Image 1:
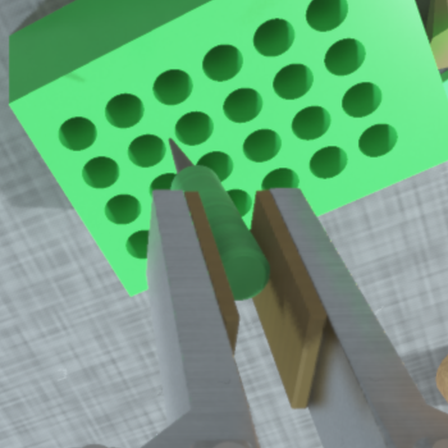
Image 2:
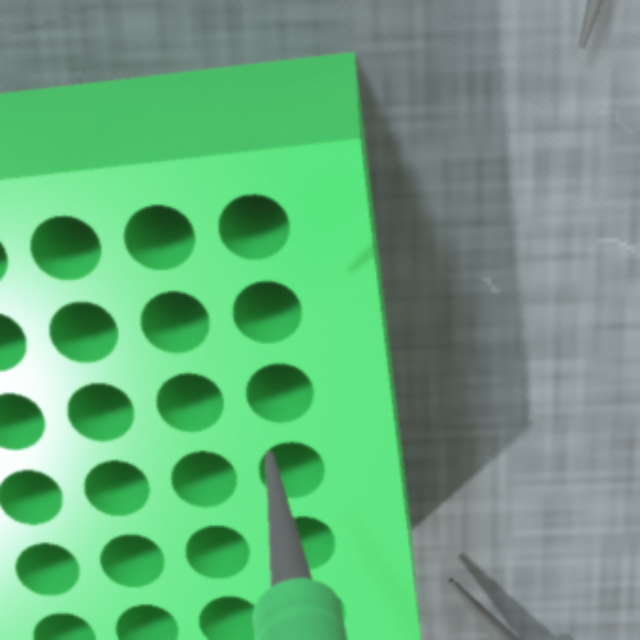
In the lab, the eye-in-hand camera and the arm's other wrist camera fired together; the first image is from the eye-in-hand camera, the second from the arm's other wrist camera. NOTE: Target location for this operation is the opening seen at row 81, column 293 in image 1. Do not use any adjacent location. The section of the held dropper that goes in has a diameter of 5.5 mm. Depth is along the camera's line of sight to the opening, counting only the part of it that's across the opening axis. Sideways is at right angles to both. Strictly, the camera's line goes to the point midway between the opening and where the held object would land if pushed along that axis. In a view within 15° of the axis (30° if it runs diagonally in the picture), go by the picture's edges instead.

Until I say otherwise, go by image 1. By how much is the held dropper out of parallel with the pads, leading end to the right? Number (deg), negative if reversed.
-1

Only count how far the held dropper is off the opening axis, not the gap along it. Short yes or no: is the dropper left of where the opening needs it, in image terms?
Yes

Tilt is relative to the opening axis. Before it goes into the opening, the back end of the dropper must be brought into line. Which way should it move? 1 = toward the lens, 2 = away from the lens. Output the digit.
2

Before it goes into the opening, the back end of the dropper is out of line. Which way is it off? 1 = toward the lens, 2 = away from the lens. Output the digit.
1
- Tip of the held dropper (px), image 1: (170, 139)
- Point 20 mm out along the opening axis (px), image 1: (316, 118)
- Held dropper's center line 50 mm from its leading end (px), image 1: (218, 233)
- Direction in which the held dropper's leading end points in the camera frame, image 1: [-0.02, -0.39, 0.92]
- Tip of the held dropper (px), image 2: (269, 454)
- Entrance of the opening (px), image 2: (217, 552)
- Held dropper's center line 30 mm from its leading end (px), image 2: (298, 620)
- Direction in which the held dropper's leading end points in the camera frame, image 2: [-0.15, -0.42, 0.89]
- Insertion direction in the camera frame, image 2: [0.00, -0.36, 0.93]
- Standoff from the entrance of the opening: 23.4 mm
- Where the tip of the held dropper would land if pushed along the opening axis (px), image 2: (276, 366)
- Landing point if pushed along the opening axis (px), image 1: (156, 95)
